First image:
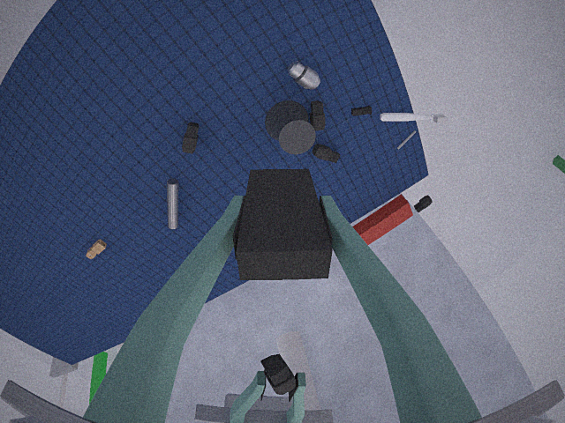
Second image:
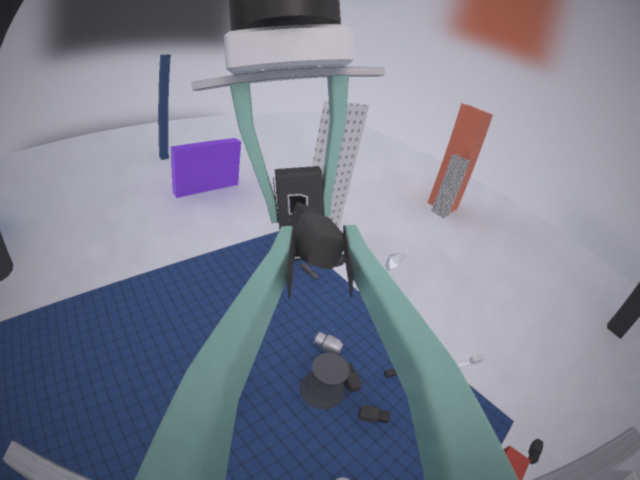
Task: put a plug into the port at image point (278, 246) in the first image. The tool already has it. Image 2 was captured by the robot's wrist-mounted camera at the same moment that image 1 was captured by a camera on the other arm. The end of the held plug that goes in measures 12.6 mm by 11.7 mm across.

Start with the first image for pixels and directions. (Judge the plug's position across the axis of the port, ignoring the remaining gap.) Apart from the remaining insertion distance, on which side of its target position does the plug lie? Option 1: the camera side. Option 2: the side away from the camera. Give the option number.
1
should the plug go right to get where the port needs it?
yes
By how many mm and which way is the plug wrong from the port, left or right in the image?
3.6 mm left
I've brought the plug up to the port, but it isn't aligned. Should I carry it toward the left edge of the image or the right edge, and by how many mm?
The right edge, 3.6 mm
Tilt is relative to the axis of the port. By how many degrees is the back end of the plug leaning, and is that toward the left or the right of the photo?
9°, toward the right.
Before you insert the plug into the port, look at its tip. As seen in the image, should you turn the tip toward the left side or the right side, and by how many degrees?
The right side, 9 degrees
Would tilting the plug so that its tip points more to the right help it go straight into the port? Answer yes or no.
yes
